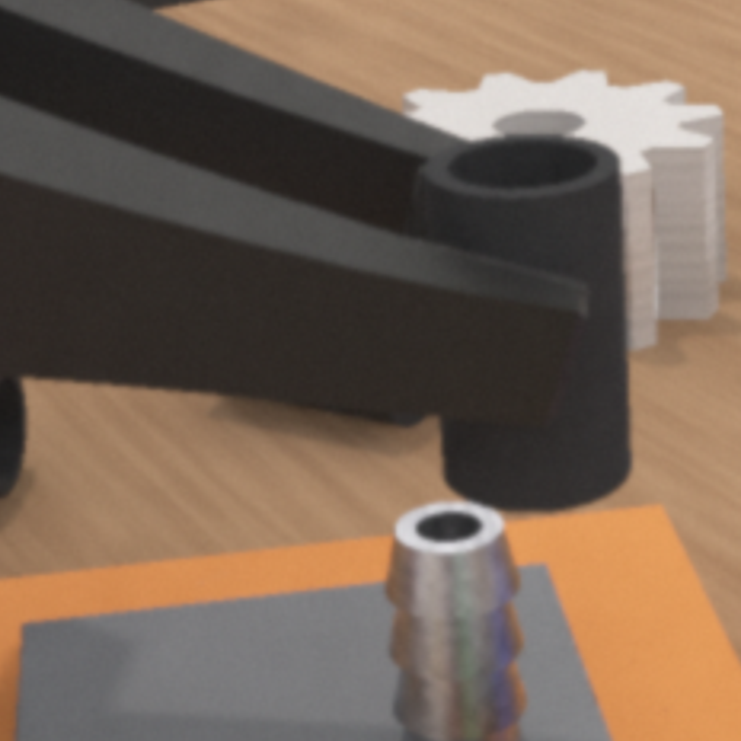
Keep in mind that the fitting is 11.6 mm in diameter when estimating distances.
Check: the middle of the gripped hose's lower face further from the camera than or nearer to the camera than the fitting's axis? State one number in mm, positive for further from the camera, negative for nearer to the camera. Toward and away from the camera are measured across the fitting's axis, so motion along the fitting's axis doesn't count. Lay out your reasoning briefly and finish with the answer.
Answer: Bottom at [537, 471], fitting at [449, 526]
Gap along the axis ≈ 4.9 mm
Pushed straight on, it lands at [539, 525]
Its miss has a component of 3.8 px nearer to the camera
Scale that way ≈ 5.51 px/mm
Offset = 3.8 / 5.51 = 0.7 mm
=> -0.7
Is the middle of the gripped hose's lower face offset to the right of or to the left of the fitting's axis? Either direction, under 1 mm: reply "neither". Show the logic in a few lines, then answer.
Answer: Bottom at [537, 471], fitting at [449, 526]
Gap along the axis ≈ 4.9 mm
Pushed straight on, it lands at [539, 525]
Its miss has a component of 90.8 px to the right
Scale that way ≈ 11.97 px/mm
Offset = 90.8 / 11.97 = 7.6 mm
=> right
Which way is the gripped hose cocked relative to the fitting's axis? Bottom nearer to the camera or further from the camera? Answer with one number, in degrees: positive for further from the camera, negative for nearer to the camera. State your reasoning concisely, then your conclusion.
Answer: Bottom at [537, 471]
20 mm back along its center line: [526, 245]
If it were straight, that would be at [526, 245]
The difference has a component of 0.0 px nearer to the camera
At about 4.39 px/mm, that's 0.0 / 4.39 = 0.0 mm
Its back end leans asin(0.0 / 20) = 0° that way
=> 0
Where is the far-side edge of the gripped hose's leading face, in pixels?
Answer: [533, 431]
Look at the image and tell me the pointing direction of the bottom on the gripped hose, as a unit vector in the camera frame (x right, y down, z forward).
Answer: [0.05, 0.96, 0.29]
